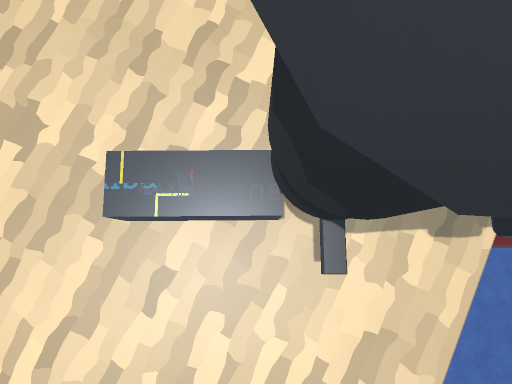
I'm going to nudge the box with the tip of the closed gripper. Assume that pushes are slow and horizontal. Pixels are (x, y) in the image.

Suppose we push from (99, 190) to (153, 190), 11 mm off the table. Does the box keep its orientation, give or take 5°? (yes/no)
yes
